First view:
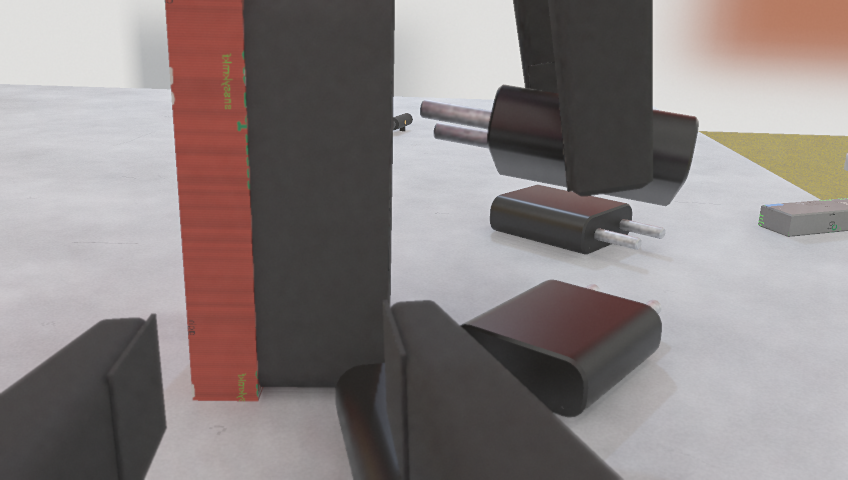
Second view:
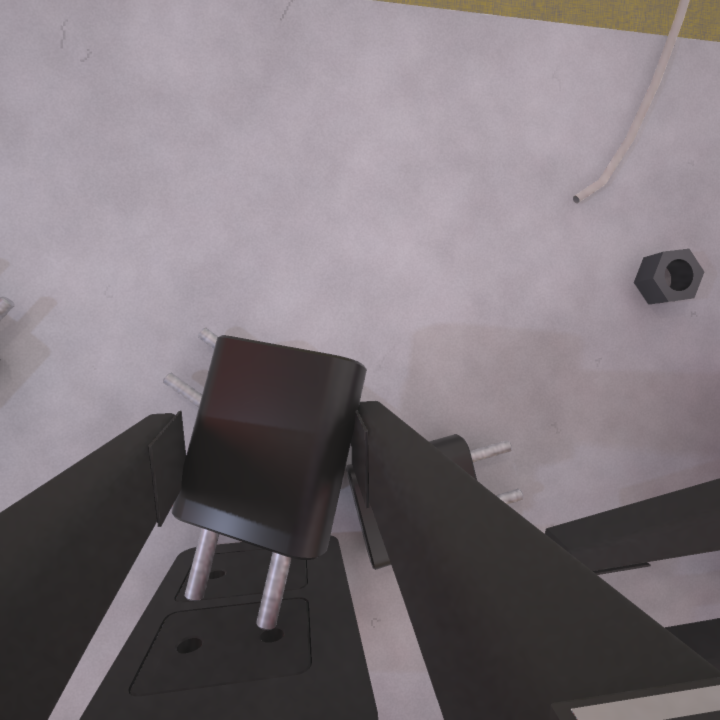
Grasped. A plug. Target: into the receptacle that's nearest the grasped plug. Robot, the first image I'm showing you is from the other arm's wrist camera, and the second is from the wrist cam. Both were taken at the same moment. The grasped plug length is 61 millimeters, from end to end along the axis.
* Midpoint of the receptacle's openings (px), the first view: [391, 136]
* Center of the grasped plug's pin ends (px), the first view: [428, 119]
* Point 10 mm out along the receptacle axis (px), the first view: [431, 137]
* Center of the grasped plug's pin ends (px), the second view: [228, 611]
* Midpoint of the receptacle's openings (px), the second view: [231, 638]
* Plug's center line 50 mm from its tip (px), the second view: [280, 395]
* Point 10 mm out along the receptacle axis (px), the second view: [228, 597]
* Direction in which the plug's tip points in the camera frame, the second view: [-0.22, 0.97, -0.11]
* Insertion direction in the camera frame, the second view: [0.05, 1.00, 0.03]
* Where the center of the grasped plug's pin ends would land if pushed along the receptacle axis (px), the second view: [230, 650]
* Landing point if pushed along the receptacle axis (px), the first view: [392, 118]

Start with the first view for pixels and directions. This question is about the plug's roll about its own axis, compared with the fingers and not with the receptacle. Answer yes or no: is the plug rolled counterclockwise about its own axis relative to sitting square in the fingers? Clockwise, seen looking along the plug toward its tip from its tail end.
No

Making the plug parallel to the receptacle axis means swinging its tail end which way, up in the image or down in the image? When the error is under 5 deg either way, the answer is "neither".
Up

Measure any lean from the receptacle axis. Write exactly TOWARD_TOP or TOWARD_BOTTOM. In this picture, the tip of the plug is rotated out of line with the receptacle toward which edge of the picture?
TOWARD_TOP

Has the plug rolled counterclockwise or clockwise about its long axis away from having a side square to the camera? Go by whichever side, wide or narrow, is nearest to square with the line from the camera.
Clockwise

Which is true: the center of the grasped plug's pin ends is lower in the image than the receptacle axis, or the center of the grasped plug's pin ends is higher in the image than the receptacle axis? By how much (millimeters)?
Higher, 4.3 mm

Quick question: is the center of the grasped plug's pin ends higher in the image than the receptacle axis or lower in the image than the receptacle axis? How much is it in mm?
Higher, 4.3 mm

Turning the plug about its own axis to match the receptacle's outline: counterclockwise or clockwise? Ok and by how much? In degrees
Counterclockwise, 23.9 deg

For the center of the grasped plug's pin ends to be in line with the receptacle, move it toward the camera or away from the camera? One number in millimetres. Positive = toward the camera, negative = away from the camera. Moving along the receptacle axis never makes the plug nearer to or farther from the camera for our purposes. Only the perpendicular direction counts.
-1.3

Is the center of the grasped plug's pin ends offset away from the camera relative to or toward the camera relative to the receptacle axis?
Toward

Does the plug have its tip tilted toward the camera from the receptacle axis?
No

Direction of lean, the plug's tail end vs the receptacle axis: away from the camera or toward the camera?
Toward

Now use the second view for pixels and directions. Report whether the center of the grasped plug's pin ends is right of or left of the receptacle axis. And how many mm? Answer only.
Left, 0.2 mm
